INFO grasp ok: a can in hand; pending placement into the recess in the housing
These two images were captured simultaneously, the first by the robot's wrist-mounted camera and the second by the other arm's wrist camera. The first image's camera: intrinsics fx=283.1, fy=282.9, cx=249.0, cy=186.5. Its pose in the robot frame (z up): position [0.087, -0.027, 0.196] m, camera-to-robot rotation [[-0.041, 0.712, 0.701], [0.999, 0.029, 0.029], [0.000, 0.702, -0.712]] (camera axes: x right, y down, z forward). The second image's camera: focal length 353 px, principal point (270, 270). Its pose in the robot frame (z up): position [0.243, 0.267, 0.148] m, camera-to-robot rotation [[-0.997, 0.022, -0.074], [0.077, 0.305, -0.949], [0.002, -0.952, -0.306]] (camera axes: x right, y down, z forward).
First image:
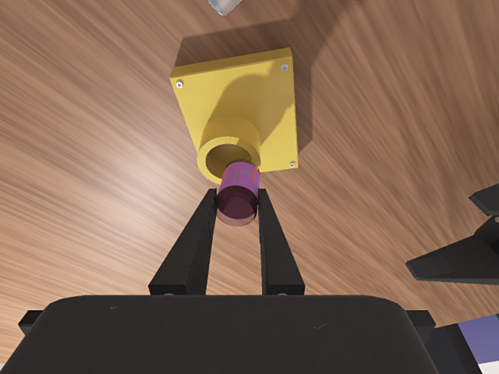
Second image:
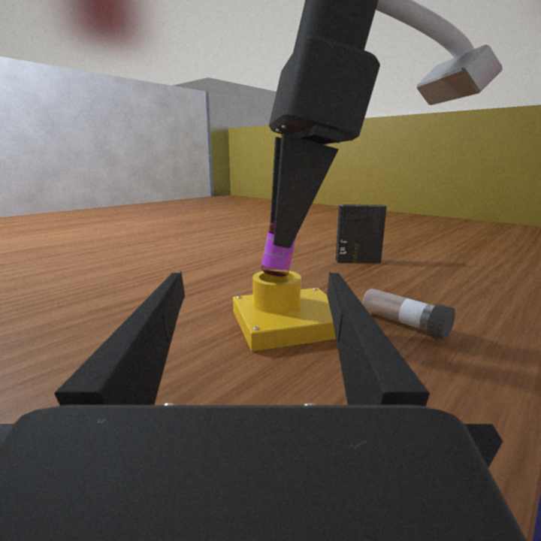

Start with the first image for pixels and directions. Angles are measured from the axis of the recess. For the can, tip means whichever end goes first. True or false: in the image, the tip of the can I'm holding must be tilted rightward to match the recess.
False
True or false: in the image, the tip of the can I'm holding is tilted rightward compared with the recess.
True
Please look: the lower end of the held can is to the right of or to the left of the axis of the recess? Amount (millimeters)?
Right, 9.7 mm
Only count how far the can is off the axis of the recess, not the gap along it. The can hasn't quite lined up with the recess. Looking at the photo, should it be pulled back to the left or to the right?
It should be pulled back to the left.
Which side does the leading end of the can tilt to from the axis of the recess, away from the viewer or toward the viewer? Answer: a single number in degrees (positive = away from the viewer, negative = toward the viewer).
11
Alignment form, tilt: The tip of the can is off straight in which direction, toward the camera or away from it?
The tip is off straight by 11° away from the camera.
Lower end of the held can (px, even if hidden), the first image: (242, 173)
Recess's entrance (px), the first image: (229, 163)
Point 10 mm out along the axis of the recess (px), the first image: (228, 172)
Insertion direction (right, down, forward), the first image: [0.00, -0.70, 0.71]
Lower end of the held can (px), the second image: (274, 273)
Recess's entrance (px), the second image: (276, 276)
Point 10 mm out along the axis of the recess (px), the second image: (276, 266)
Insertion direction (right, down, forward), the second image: [0.00, 0.95, 0.31]
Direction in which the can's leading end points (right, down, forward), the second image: [-0.19, 0.96, 0.21]
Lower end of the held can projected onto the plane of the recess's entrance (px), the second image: (274, 280)
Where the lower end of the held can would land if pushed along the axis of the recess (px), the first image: (242, 167)
